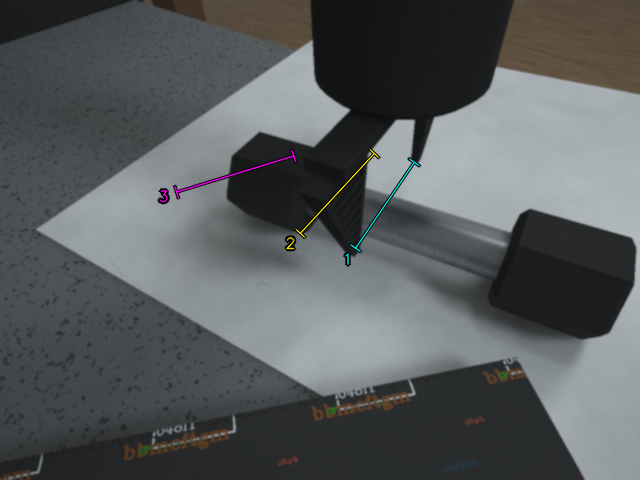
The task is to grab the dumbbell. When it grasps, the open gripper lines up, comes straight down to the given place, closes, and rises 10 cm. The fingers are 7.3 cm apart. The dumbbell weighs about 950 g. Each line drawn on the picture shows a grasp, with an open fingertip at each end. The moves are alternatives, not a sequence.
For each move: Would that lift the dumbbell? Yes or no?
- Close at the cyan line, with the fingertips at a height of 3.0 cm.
No
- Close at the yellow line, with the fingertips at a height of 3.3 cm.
No
